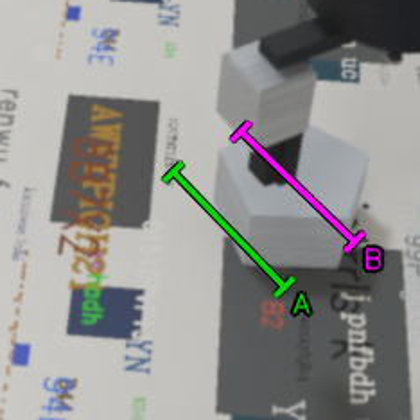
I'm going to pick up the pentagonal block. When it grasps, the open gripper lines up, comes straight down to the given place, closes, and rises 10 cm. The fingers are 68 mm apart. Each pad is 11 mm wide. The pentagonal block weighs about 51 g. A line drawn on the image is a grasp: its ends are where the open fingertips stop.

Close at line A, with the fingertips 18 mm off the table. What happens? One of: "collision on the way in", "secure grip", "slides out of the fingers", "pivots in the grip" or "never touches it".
slides out of the fingers
